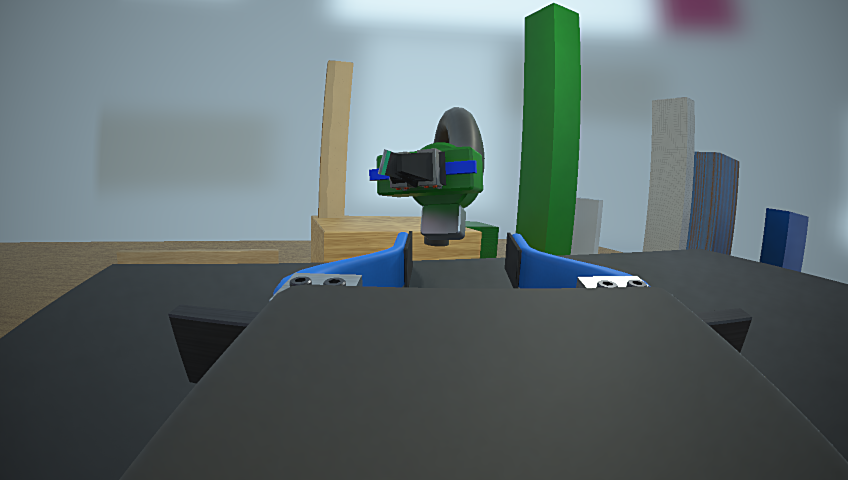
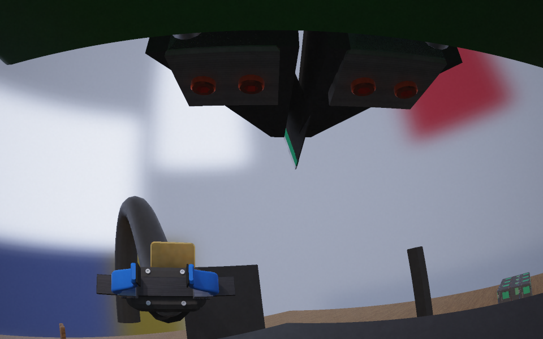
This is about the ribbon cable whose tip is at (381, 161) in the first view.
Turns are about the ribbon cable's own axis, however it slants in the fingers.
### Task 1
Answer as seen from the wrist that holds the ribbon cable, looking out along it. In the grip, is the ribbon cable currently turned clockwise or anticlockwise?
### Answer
anticlockwise
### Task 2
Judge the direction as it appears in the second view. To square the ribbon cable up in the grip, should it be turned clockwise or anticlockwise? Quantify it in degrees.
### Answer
clockwise, 18°
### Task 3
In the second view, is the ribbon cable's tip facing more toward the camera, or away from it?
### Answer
away
